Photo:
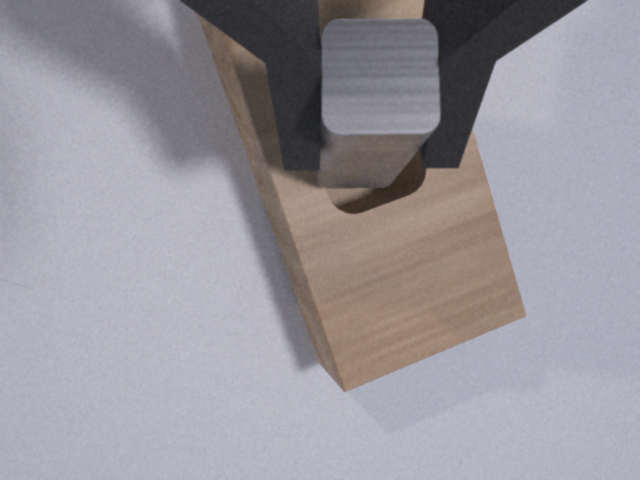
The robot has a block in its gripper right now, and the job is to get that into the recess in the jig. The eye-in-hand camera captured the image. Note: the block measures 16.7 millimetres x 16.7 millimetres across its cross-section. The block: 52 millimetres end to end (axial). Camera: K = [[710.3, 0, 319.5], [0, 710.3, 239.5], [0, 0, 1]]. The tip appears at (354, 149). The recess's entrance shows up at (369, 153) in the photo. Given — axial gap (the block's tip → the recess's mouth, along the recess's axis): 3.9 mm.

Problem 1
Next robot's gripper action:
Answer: Tilt the block's back end 11° toward the bottom of the picture and 11° away from the viewer, pivoting on its tip. Twist it 19° anticlockwise, as seen from its back end. Shift the block 0.46 cm away from the viewer. Then guide it straight in.
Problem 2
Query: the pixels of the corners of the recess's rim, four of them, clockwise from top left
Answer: (302, 118), (402, 84), (433, 186), (337, 221)
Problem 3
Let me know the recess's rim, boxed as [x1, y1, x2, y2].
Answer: [302, 84, 433, 221]
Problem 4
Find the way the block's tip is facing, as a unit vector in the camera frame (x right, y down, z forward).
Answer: [-0.02, 0.07, 1.00]
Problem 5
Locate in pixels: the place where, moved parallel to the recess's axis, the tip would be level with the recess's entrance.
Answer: (349, 149)
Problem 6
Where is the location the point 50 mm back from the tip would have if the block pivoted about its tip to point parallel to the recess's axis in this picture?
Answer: (449, 141)
